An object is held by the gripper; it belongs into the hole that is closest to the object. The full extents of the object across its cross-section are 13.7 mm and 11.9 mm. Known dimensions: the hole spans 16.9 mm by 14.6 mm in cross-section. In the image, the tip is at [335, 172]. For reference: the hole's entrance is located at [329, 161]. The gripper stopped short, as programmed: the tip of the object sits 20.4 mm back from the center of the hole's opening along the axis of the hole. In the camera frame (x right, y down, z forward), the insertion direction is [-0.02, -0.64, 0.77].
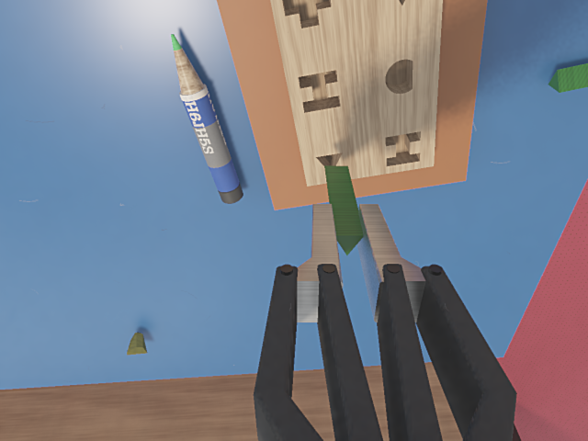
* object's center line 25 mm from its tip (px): [339, 194]
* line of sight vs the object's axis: 29 degrees
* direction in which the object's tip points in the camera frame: [-0.01, -0.58, 0.82]
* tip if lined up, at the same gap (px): [332, 179]
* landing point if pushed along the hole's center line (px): [332, 154]
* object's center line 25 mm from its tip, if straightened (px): [340, 197]
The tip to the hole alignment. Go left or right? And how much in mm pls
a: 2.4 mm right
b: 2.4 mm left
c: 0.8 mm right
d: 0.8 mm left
b
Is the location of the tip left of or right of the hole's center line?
right
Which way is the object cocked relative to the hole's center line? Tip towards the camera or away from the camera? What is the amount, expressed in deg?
5 degrees away
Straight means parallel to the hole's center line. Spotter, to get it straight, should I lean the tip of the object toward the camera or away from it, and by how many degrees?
Toward the camera, 5°
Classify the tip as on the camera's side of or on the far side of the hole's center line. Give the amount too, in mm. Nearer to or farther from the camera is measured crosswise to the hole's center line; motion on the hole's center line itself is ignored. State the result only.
5.1 mm to the camera's side
